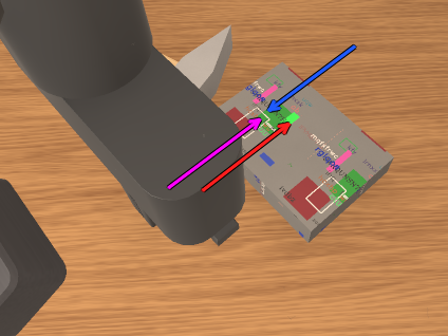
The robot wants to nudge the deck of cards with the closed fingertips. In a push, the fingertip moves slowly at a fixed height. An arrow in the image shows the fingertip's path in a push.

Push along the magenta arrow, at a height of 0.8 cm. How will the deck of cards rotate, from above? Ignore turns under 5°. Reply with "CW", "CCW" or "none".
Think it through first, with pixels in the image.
The push goes from (169, 187) to (259, 119).
In the image, it goes mostly right.
The center of mass is at (294, 146).
The push's line passes above the center of mass.
Pushing right, above the center of mass, turns it clockwise.
Answer: CW
